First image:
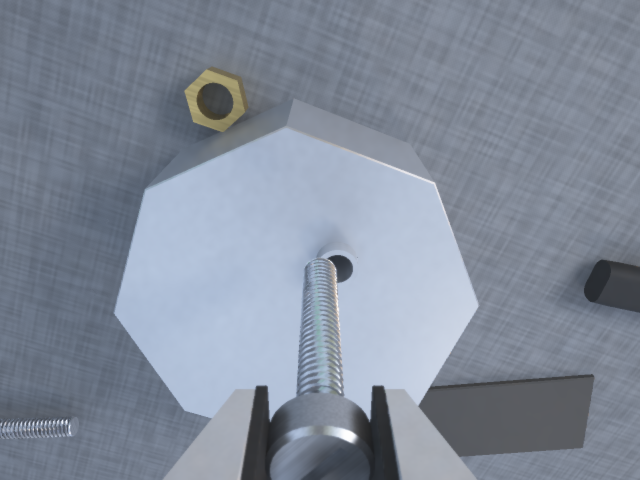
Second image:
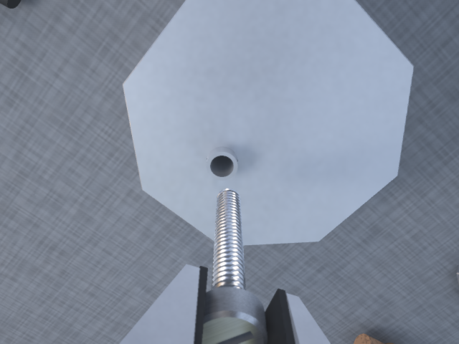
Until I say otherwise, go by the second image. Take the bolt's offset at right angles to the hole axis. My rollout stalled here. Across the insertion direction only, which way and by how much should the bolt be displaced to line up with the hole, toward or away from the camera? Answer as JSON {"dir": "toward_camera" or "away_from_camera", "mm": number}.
{"dir": "toward_camera", "mm": 7}

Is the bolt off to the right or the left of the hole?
It's off to the right.

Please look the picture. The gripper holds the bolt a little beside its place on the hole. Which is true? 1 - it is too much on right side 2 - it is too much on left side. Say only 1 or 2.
1
